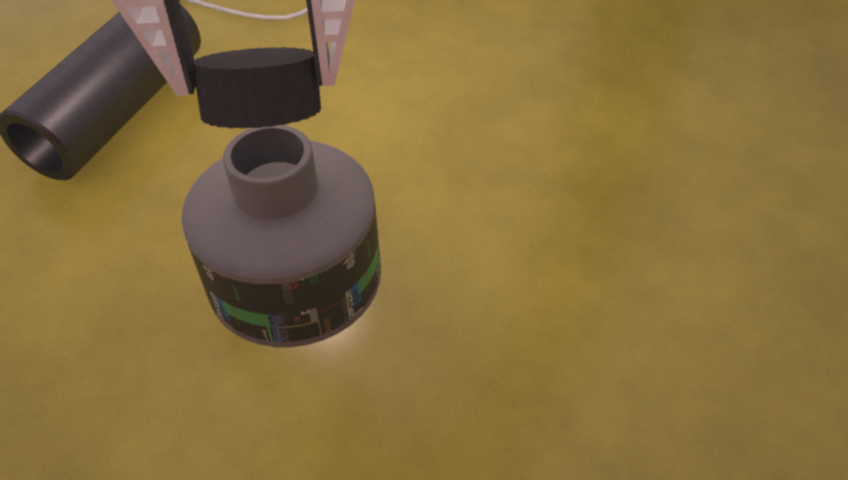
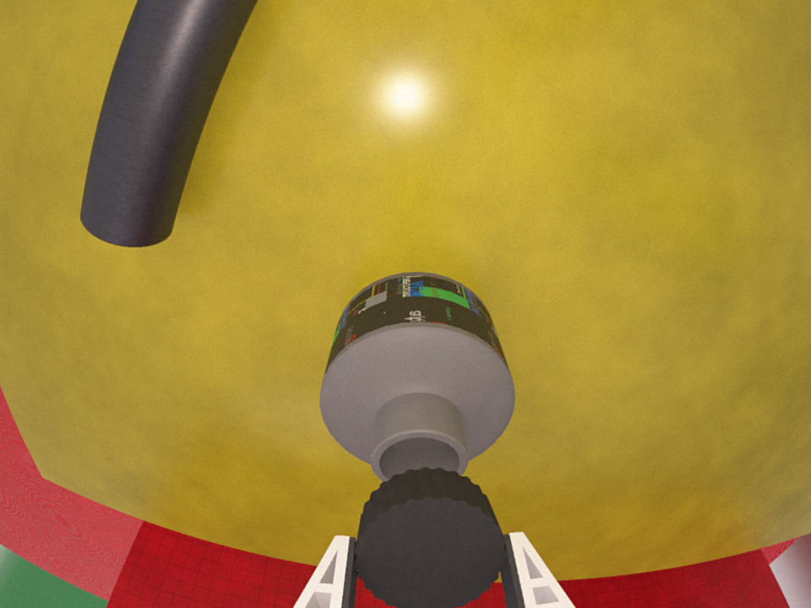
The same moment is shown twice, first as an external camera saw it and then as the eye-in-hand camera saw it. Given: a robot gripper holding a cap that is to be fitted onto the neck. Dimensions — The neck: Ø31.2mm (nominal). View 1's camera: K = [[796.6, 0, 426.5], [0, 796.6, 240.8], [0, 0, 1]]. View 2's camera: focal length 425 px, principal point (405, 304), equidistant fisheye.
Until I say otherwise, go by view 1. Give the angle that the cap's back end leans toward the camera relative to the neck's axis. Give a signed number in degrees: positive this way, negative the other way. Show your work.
If it were straight, the cap would be seen about 51° from end-on
It's seen about 77° from end-on
Its back end leans 77 - 51 = 26° away from the camera, so its leading end points toward the camera
Answer: -26
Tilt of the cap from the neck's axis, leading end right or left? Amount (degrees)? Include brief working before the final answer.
Leading end at (261, 113)
10 mm back along its center line: (258, 82)
If it were straight, that would be at (256, 88)
The difference has a component of 3.0 px right
At about 3.18 px/mm, that's 3.0 / 3.18 = 0.9 mm
Its back end leans asin(0.9 / 10) = 5° that way, so its leading end points left
Answer: left, 5°
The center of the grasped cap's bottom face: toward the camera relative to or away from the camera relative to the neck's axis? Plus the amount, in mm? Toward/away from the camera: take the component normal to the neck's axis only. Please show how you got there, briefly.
View 1: leading end at (261, 113), neck at (267, 152)
View 2: leading end at (427, 525), neck at (419, 464)
Let g be the gap along the axis, d the offset away from view 1's camera, and s the offset to the right in view 1
s ≈ 1.0 mm
In view 1 it looks 12.7 mm out along the axis: 0.75 g + 0.66 d = 12.7
In view 2 it looks 18.5 mm out along the axis: 0.76 g - 0.64 d - 0.09 s = 18.5
Solving: g = 20.8 mm, d = -4.4 mm
Answer: toward, 4.4 mm
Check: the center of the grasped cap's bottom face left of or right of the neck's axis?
right
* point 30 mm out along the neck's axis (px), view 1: (251, 83)
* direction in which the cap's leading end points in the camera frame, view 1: [0.04, 0.92, 0.39]
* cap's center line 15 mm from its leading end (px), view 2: (430, 554)
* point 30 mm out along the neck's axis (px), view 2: (422, 545)
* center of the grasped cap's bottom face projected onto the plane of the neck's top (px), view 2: (424, 472)
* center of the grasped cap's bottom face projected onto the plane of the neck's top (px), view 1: (272, 159)
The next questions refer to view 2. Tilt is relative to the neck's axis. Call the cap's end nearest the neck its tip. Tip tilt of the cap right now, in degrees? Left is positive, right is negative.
+2°
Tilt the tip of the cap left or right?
Right
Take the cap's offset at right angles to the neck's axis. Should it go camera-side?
Yes.
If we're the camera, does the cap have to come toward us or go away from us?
toward us
